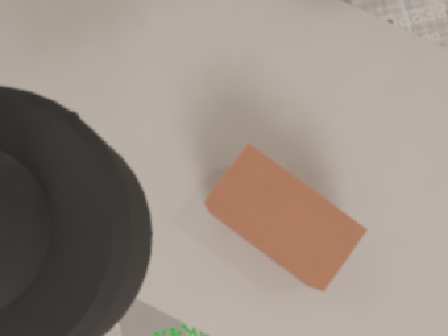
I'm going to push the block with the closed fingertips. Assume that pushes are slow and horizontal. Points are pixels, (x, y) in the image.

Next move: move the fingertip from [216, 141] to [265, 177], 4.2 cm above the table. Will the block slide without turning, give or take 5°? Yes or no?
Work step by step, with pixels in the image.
In the image, it goes mostly right.
The center of mass is at [280, 220].
The push's line passes above the center of mass.
Pushing right, above the center of mass, turns it clockwise.
Answer: No
